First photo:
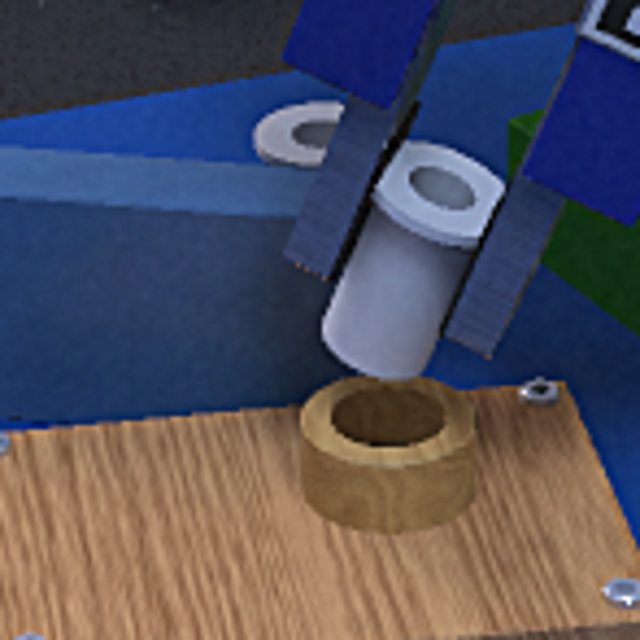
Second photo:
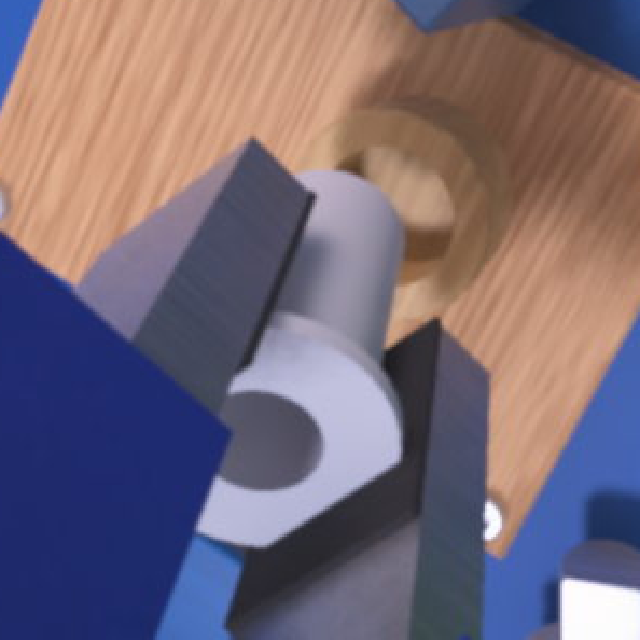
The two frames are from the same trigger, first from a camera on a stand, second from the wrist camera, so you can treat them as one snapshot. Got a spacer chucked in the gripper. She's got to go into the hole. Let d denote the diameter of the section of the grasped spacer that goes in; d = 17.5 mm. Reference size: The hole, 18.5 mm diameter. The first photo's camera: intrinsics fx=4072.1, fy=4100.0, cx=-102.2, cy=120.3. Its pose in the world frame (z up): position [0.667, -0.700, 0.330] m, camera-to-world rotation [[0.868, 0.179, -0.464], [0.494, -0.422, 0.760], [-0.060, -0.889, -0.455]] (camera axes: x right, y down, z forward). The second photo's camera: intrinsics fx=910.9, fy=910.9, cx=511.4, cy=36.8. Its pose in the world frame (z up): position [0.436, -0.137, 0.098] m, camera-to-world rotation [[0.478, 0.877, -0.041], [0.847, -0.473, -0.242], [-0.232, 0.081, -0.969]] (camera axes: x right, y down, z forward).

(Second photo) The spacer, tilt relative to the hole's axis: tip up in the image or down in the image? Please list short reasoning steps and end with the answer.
Tip at (328, 236)
30 mm back along its center line: (261, 434)
If it were straight, that would be at (175, 342)
The difference has a component of 93.6 px down in the image
At about 11.51 px/mm, that's 93.6 / 11.51 = 8.1 mm
Its back end leans asin(8.1 / 30) = 16° that way, so its tip points up in the image
So: Up
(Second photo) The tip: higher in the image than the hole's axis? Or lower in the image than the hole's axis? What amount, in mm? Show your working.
Tip at (328, 236), hole at (385, 216)
Gap along the axis ≈ 13.3 mm
Pushed straight in, it lands at (372, 206)
Its miss has a component of 9.4 px up in the image
Scale that way ≈ 7.59 px/mm
Offset = 9.4 / 7.59 = 1.2 mm
So: 1.2 mm higher
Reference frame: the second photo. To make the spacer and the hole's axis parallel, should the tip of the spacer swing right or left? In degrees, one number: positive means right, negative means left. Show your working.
Tip at (328, 236)
30 mm back along its center line: (261, 434)
If it were straight, that would be at (175, 342)
The difference has a component of 72.3 px right
At about 10.8 px/mm, that's 72.3 / 10.8 = 6.7 mm
Its back end leans asin(6.7 / 30) = 13° that way, so its tip points left
So: 13
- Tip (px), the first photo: (374, 343)
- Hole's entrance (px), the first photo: (388, 416)
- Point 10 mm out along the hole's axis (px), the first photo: (388, 362)
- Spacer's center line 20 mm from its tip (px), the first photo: (418, 244)
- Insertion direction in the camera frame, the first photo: [0.06, 0.89, 0.45]
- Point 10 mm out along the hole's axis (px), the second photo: (354, 239)
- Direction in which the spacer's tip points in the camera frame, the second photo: [0.00, -0.35, 0.94]
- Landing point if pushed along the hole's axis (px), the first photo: (375, 417)
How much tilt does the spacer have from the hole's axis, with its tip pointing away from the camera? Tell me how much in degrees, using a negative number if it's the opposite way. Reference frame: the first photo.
5
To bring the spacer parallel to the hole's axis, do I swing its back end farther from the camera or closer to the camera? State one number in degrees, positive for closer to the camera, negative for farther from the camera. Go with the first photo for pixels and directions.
-5
